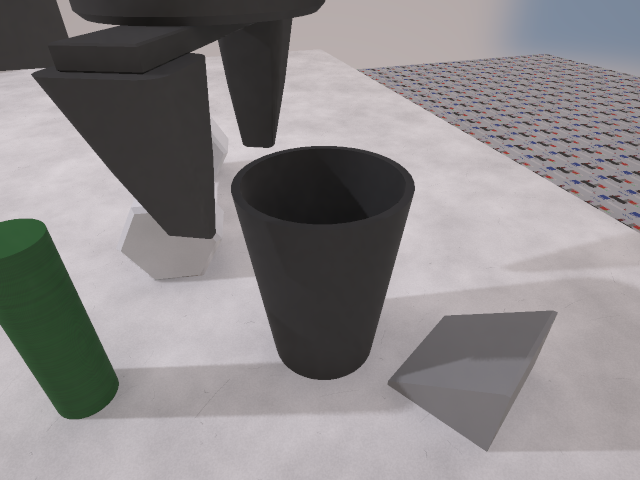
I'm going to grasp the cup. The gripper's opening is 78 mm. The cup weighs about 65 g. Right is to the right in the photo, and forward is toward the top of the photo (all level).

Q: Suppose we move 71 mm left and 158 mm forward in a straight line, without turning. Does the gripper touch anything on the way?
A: No
